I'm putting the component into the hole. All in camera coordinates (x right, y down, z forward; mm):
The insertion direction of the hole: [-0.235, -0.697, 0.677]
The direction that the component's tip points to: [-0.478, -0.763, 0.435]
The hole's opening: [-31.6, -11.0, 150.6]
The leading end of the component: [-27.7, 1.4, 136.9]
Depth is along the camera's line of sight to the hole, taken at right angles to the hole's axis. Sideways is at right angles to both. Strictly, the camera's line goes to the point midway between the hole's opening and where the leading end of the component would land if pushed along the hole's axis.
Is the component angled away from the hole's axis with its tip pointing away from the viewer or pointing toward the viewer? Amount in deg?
12 deg toward
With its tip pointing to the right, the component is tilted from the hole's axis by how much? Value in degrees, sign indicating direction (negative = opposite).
-16
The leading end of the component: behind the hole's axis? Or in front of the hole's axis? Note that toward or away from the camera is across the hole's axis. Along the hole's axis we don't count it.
in front
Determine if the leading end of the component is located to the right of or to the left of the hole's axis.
left
